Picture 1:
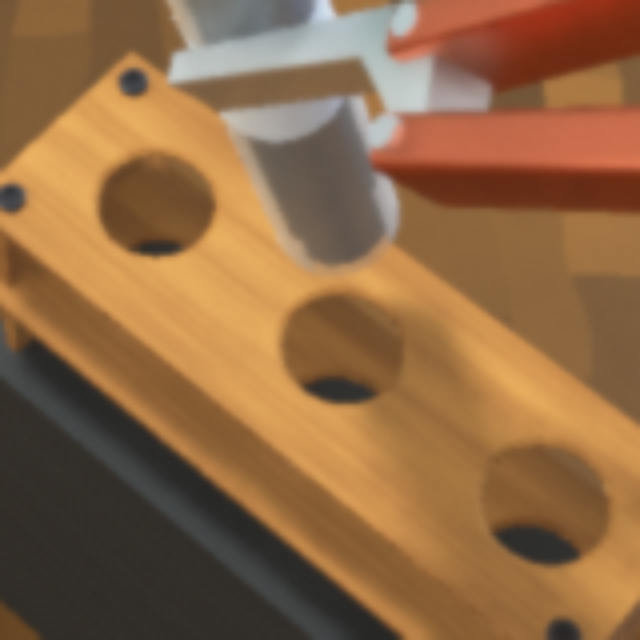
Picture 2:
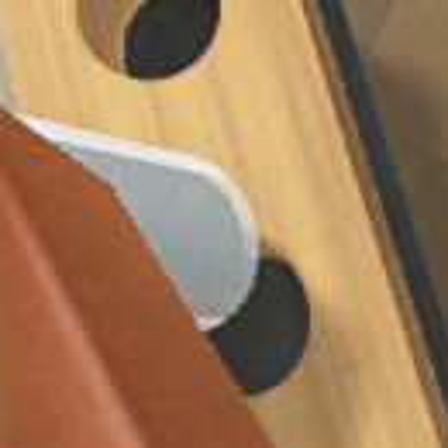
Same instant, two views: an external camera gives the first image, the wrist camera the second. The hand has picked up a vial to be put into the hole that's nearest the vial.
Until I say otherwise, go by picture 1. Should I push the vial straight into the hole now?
No. Tilt the vial's back end 9 deg to the right and 12 deg further from the camera, pivoting on its tip. Move the vial 2.5 mm to the right and 4.3 mm nearer to the camera. Then guide it straight in.
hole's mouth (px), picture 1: (342, 345)
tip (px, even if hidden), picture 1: (337, 217)
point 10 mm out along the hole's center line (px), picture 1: (344, 317)
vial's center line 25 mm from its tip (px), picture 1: (315, 163)
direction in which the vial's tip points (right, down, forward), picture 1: [0.21, 0.51, 0.83]
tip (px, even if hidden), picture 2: (181, 243)
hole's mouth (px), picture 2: (228, 312)
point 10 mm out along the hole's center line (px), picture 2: (215, 305)
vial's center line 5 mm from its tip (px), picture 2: (163, 240)
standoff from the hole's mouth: 35.7 mm
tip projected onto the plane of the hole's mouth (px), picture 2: (233, 275)
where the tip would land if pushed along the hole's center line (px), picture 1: (330, 322)
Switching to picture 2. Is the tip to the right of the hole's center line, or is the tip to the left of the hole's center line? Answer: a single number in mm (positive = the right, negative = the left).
1.3
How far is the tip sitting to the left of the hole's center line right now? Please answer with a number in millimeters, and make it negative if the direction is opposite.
-1.3
